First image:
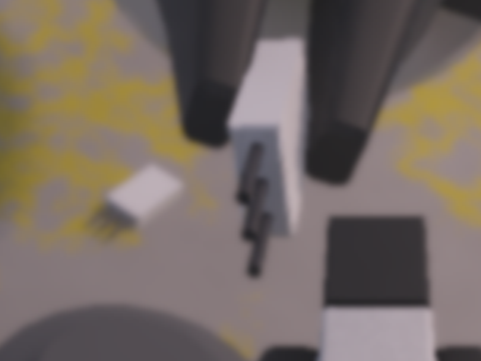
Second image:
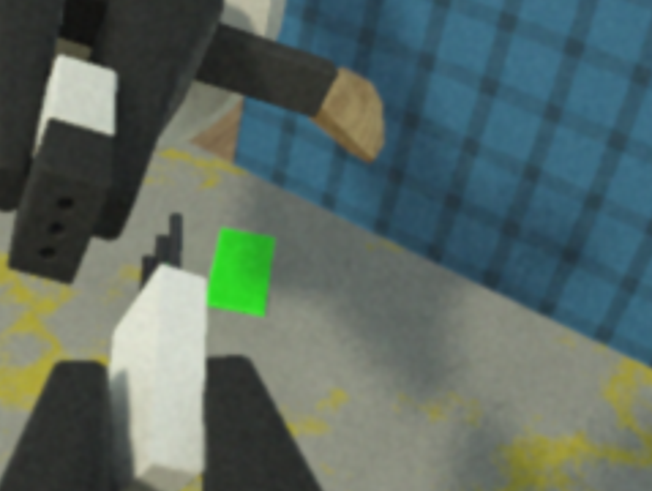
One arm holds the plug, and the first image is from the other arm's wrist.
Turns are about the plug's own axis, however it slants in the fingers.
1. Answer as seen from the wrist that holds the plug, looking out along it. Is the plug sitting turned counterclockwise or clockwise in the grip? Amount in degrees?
Clockwise, 25°

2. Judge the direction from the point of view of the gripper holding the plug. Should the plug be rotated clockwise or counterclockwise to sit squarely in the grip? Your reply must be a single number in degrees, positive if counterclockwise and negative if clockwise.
25

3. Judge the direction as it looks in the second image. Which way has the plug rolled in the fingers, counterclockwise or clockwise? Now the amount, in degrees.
Clockwise, 25°
